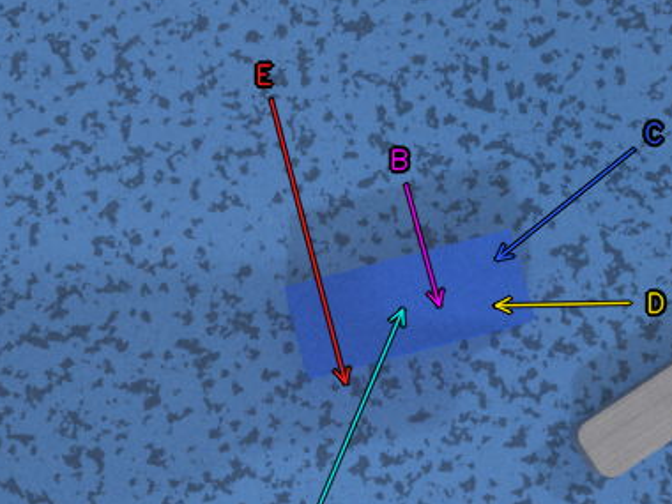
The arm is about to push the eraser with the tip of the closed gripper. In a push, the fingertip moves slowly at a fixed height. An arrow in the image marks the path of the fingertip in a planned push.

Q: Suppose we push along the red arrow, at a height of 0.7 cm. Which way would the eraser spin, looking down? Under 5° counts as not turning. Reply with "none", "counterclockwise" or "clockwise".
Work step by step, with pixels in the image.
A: The push goes from [271, 99] to [345, 383].
In the image, it goes mostly down.
The center of mass is at [407, 305].
The push's line passes left of the center of mass.
Pushing down, left of the center of mass, turns it counterclockwise.
Answer: counterclockwise
